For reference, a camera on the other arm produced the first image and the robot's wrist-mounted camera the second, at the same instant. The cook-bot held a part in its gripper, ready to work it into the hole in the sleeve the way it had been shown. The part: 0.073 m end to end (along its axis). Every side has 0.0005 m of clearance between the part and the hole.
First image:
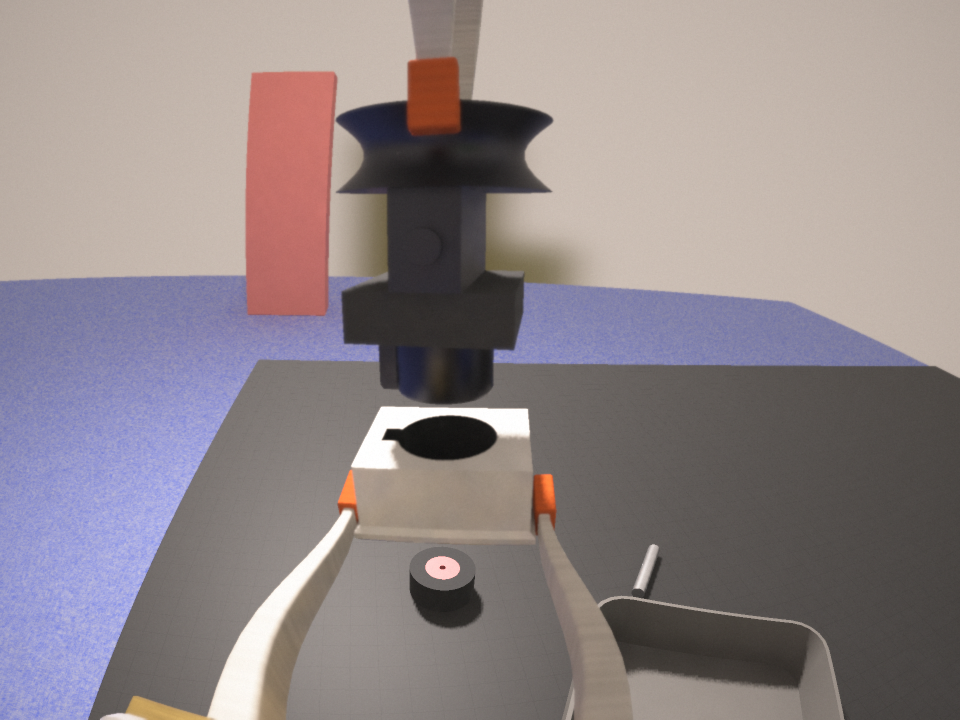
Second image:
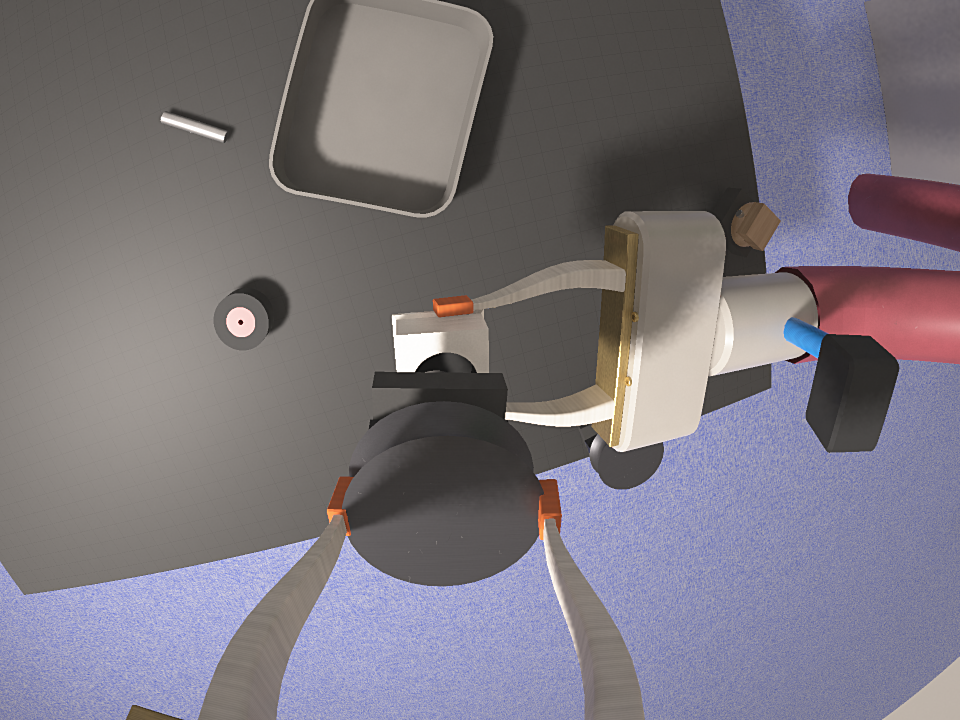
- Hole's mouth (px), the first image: [447, 435]
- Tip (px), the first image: [445, 388]
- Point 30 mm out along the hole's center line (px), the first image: [444, 332]
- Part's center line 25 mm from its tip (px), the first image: [444, 299]
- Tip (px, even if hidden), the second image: [436, 399]
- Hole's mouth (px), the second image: [445, 383]
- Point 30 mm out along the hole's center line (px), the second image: [453, 419]
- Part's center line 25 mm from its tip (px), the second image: [438, 432]
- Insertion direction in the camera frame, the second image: [-0.17, -0.39, 0.90]
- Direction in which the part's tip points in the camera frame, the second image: [-0.12, -0.39, 0.91]
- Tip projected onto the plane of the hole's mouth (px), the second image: [433, 385]
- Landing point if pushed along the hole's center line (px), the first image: [446, 427]
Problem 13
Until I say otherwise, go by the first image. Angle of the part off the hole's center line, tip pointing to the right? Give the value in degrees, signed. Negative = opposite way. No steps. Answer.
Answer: -1
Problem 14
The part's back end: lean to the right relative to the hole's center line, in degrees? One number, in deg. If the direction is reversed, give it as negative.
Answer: 1
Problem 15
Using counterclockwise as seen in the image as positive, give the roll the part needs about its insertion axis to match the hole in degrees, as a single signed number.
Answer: 5
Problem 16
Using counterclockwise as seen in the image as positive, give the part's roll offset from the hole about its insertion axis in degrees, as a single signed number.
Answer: -5
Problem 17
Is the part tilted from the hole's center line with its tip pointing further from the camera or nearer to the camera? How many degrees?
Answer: 3° nearer
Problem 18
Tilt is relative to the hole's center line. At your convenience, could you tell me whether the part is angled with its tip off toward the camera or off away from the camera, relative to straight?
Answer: Toward
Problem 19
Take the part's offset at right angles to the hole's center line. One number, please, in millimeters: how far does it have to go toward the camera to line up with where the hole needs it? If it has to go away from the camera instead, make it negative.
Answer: +5 mm
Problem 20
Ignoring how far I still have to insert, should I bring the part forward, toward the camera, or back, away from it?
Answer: I should bring it forward.
